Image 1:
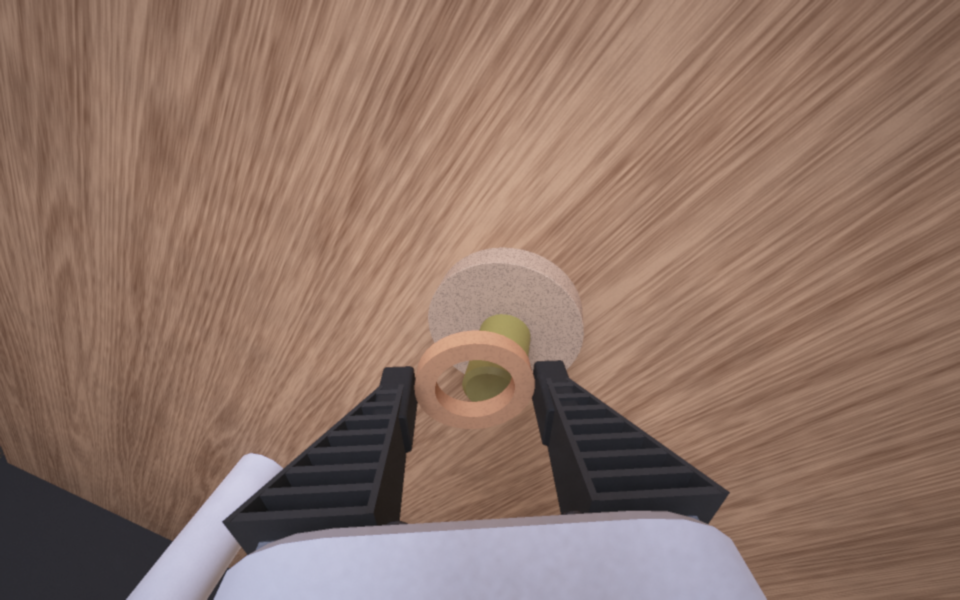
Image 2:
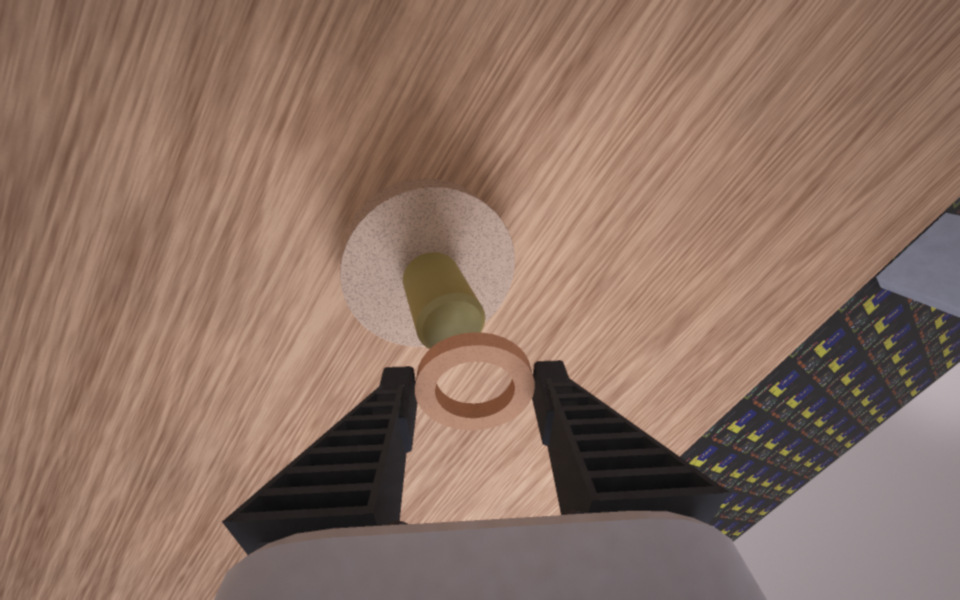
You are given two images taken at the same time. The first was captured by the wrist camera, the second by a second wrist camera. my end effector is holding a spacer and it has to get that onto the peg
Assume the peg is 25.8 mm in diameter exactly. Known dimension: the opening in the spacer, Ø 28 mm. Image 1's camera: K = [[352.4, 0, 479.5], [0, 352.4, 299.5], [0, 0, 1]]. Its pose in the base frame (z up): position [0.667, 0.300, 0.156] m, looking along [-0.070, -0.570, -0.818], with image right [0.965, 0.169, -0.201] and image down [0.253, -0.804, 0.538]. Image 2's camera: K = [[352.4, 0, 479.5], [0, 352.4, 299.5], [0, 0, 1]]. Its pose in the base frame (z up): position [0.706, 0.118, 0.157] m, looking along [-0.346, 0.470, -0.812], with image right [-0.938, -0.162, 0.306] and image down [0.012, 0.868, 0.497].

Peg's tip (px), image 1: (491,393)
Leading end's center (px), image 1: (474,375)
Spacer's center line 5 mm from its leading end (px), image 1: (474,385)
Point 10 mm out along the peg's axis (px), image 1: (486,412)
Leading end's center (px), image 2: (474,377)
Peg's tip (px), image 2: (452,327)
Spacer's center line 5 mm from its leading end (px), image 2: (474,387)
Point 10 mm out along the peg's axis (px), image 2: (460,344)
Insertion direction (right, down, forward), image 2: [-0.31, -0.50, 0.81]
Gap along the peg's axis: 9 mm
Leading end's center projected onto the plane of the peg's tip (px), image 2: (467,361)
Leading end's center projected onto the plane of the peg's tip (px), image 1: (479,359)
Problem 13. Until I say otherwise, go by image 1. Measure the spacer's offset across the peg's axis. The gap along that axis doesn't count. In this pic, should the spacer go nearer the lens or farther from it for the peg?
Farther
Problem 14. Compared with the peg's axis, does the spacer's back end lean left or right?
Right
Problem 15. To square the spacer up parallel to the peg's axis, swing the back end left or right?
Left
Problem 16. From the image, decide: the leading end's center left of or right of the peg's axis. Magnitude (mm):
8 mm left
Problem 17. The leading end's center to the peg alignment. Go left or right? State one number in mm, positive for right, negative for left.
8
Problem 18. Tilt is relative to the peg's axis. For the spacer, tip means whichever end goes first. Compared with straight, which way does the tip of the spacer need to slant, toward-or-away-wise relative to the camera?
Toward the camera
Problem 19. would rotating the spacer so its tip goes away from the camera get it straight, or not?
no
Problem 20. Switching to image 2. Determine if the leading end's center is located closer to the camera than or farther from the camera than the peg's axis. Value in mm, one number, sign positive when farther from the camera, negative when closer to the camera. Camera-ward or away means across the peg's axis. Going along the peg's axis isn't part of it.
18
